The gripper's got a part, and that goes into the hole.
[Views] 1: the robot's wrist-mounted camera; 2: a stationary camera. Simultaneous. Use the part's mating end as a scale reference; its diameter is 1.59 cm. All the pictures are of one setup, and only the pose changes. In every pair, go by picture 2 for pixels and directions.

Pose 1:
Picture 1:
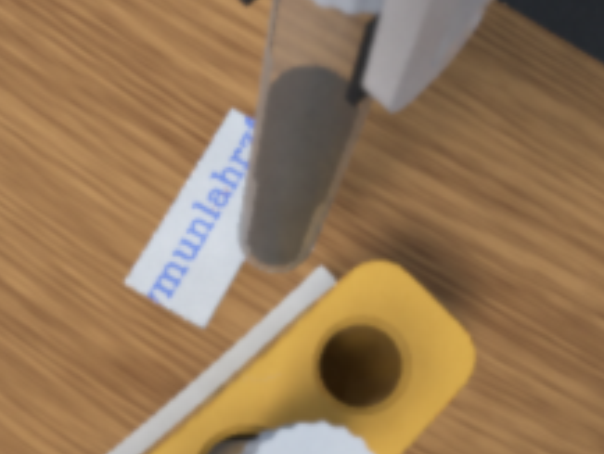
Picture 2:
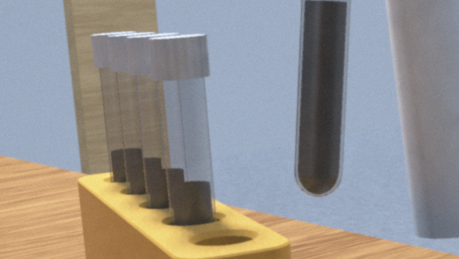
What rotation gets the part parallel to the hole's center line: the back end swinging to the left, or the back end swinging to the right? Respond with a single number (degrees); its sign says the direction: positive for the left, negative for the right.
6
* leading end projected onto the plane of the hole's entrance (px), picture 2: (319, 223)

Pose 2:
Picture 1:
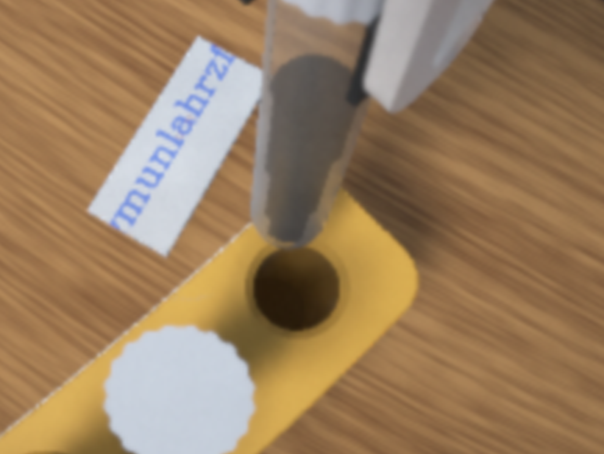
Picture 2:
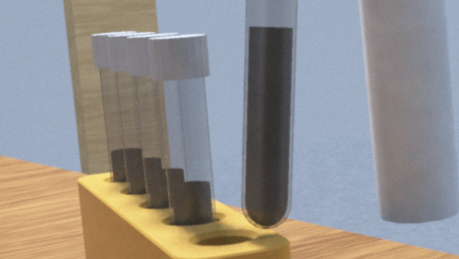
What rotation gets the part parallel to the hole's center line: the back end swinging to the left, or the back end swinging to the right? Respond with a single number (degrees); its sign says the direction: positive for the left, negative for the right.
6
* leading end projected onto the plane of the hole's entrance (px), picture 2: (266, 236)

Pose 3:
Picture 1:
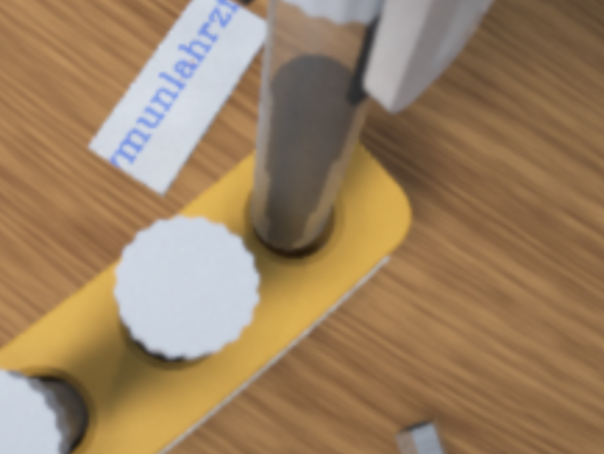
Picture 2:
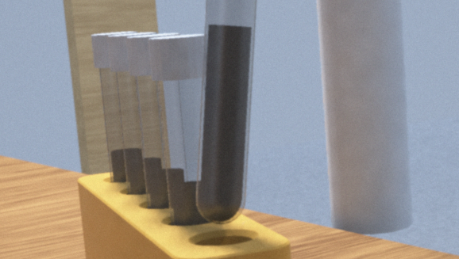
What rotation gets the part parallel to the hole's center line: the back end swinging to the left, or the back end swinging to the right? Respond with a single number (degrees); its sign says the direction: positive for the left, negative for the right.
8
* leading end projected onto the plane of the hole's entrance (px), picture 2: (220, 235)

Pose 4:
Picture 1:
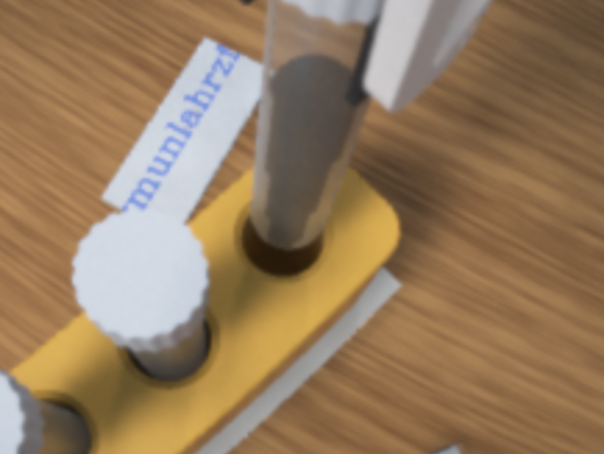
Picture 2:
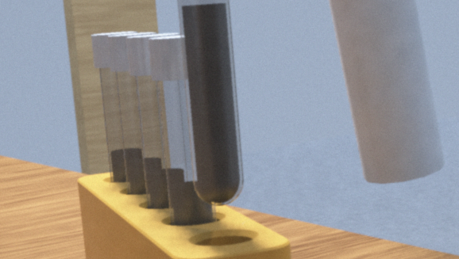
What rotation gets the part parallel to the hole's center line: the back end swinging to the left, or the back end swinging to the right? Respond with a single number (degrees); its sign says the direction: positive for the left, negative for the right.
0
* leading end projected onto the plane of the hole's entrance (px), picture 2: (223, 237)
